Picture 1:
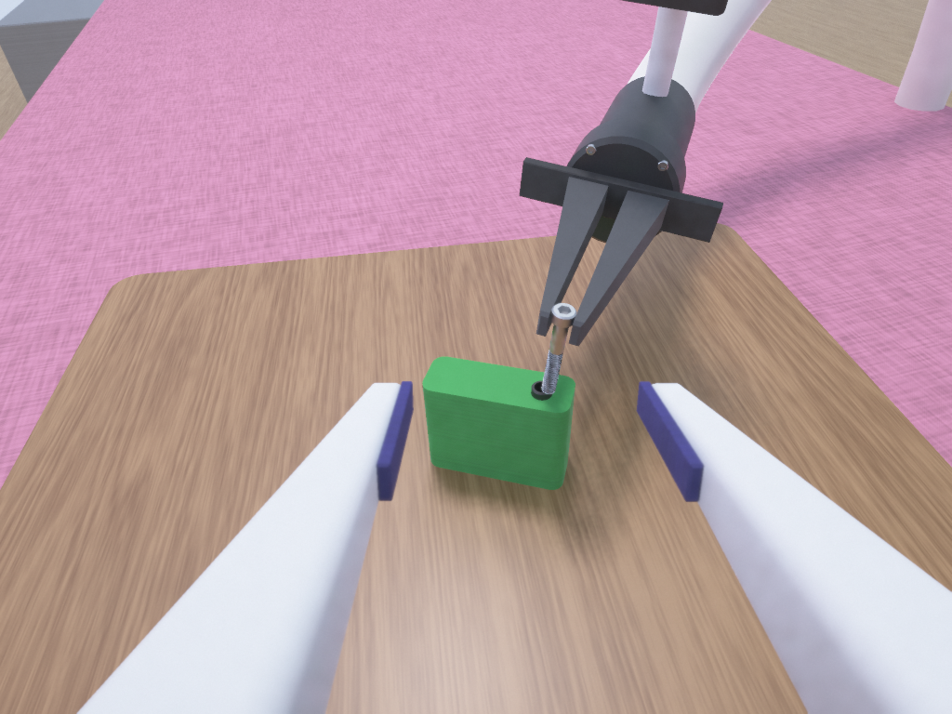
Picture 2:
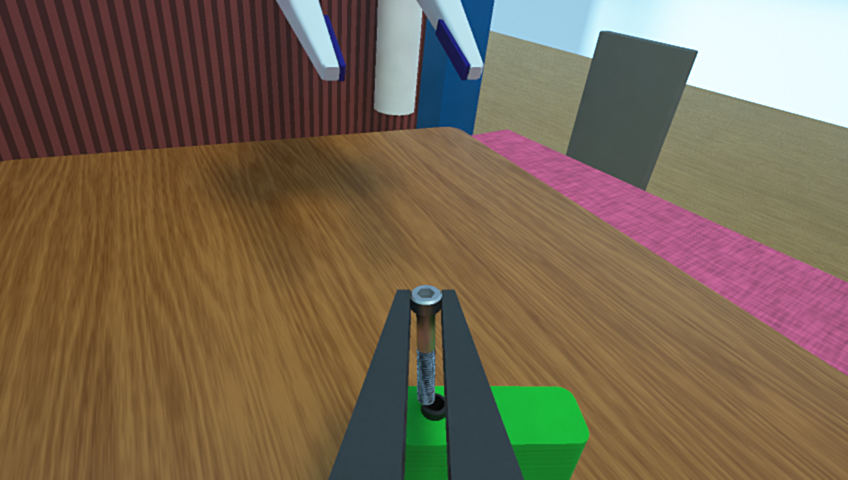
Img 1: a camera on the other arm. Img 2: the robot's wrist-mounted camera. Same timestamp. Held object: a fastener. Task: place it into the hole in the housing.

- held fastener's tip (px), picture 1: (548, 389)
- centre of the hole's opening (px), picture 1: (541, 387)
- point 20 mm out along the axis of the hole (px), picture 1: (543, 350)
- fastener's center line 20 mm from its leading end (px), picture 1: (555, 355)
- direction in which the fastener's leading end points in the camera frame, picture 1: [-0.06, 0.72, 0.70]
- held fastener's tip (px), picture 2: (426, 398)
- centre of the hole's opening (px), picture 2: (435, 402)
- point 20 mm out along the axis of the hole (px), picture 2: (442, 360)
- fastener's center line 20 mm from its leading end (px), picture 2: (426, 353)
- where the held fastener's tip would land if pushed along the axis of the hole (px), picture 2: (425, 399)
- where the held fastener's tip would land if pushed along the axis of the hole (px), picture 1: (548, 390)

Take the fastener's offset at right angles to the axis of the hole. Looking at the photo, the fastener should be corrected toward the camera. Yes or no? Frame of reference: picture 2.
Yes

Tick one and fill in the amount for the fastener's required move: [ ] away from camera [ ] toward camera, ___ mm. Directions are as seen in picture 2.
Toward camera, 0.6 mm

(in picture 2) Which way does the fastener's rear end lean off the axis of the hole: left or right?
left

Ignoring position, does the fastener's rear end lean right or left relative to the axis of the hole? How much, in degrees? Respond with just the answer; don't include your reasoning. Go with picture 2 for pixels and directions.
6.2° left

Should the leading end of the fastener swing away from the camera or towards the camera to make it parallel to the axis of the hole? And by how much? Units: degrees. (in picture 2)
1.3° away

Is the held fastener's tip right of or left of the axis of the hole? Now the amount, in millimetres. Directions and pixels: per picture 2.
3.2 mm left

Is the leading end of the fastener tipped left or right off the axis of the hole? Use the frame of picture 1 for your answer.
left

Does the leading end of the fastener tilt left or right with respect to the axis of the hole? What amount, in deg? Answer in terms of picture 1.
5.3° left

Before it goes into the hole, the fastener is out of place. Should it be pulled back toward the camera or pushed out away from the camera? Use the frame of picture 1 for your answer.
Pushed out

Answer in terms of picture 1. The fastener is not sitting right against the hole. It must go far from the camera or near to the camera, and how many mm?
Far from the camera, by 1.8 mm.
